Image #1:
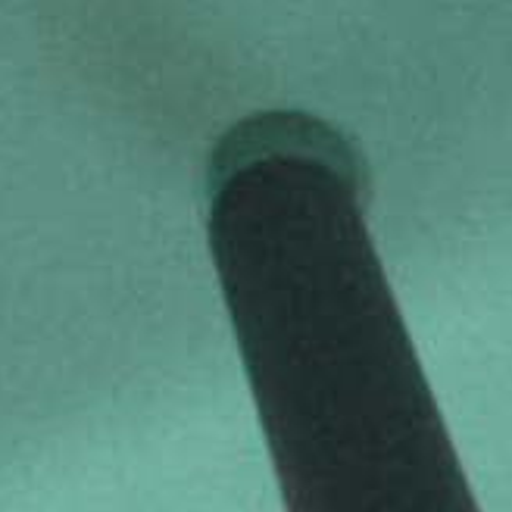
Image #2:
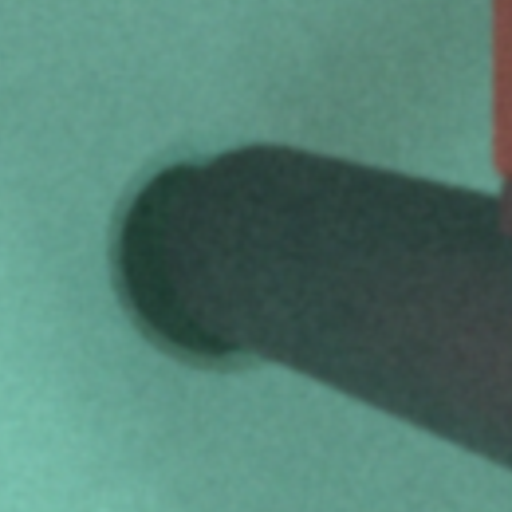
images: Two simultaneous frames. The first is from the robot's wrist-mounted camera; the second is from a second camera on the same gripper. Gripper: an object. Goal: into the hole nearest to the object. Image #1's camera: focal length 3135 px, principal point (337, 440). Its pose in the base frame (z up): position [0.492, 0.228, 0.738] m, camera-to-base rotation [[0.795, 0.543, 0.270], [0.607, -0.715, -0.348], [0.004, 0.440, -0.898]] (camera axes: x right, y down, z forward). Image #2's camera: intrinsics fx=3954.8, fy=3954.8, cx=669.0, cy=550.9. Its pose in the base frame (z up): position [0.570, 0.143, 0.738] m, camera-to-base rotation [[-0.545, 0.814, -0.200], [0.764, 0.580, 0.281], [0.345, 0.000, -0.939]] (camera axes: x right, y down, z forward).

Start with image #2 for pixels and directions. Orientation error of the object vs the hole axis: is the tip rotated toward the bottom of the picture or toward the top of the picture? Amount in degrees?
9 deg up
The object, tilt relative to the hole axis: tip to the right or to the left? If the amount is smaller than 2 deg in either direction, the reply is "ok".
ok
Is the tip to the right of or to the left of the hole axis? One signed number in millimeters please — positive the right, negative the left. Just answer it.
0
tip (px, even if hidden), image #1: (281, 220)
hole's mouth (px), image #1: (282, 186)
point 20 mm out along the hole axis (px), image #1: (277, 318)
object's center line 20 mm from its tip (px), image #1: (331, 367)
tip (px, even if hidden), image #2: (260, 244)
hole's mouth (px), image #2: (225, 252)
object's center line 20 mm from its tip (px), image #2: (372, 282)
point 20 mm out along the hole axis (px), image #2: (340, 218)
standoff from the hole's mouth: 6 mm
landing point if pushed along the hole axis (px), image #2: (229, 253)
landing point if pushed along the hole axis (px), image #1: (282, 184)
